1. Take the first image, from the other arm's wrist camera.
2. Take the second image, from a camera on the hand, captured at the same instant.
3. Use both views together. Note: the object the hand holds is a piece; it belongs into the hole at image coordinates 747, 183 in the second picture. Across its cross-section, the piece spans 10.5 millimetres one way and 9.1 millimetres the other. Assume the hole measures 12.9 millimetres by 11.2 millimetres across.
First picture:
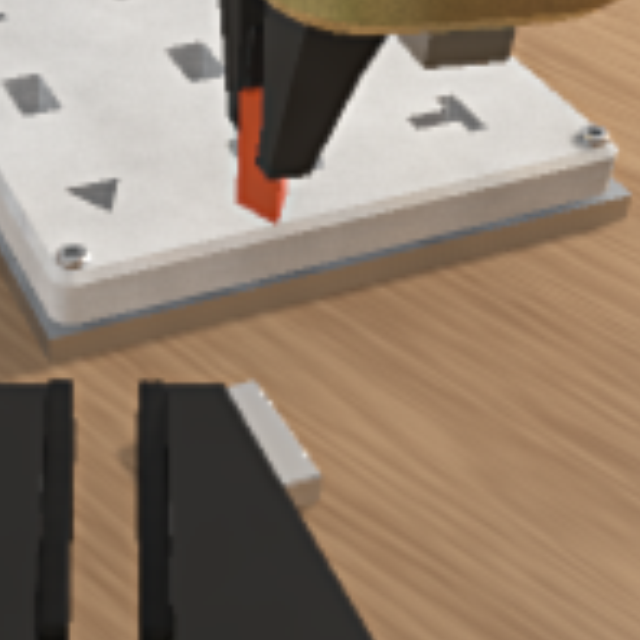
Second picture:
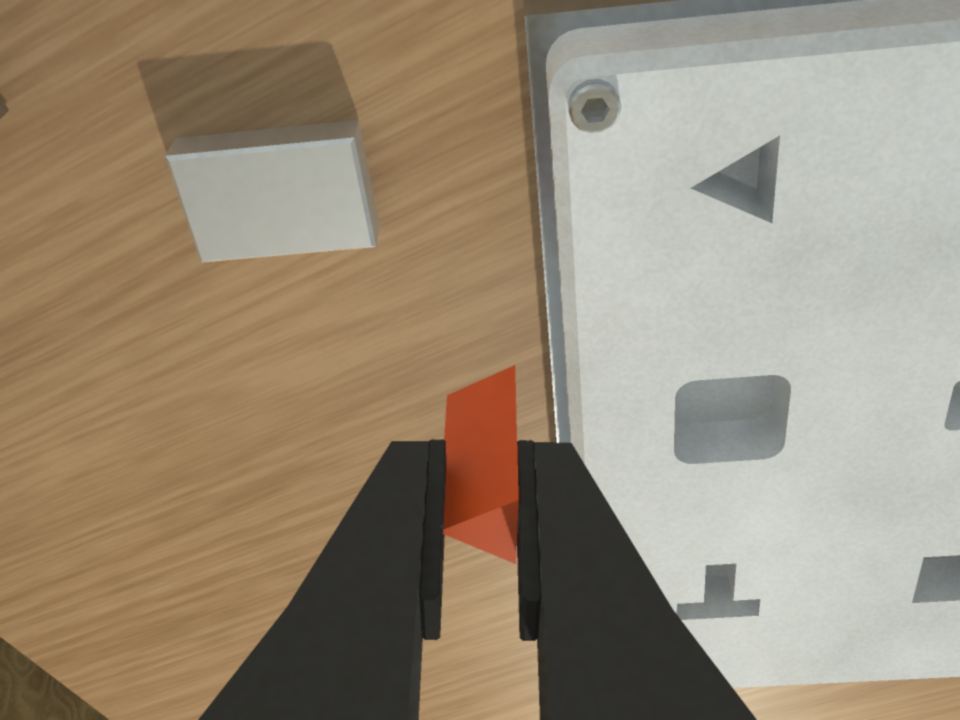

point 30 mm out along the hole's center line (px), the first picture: (98, 68)
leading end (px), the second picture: (491, 395)
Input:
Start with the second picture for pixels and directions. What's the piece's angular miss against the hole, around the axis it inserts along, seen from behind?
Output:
6.3 degrees clockwise
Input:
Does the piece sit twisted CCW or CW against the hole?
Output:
It sits twisted 6.3° CW.
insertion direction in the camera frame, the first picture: [-0.01, 0.79, 0.61]
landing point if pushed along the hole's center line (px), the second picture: (492, 330)
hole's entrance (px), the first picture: (97, 193)
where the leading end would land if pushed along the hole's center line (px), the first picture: (260, 270)
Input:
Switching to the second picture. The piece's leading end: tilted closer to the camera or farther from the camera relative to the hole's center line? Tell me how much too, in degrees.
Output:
farther, 1.4 deg
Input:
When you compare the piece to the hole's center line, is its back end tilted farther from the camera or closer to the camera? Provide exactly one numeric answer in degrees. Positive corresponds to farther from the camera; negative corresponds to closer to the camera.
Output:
-1.4
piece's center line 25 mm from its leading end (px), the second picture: (490, 531)
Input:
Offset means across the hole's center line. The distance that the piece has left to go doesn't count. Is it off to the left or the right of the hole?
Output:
left
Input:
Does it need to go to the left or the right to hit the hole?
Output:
right
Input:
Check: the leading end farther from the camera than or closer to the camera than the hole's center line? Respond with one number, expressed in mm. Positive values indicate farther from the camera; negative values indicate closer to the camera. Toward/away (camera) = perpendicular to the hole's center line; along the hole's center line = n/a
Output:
16
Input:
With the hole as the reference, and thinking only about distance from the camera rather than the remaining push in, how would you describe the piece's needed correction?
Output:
Closer to the camera
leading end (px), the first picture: (266, 207)
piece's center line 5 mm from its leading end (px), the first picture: (267, 186)
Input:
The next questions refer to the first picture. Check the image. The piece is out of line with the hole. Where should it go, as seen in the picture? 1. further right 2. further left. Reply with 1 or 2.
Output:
2
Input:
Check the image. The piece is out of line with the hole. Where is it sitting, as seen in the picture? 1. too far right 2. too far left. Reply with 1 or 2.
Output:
1
